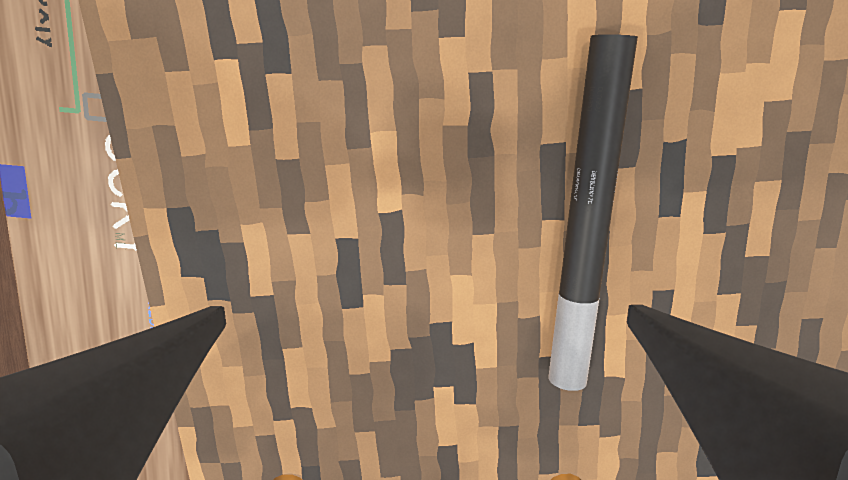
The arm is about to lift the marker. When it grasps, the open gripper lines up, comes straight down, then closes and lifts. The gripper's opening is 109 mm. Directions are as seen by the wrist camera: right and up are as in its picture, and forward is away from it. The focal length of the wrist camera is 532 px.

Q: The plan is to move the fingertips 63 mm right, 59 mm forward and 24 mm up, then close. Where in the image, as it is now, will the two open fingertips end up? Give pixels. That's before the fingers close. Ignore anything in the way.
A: (447, 230) and (733, 229)

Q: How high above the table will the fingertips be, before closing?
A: 16 mm

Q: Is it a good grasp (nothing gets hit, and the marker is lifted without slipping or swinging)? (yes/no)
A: no
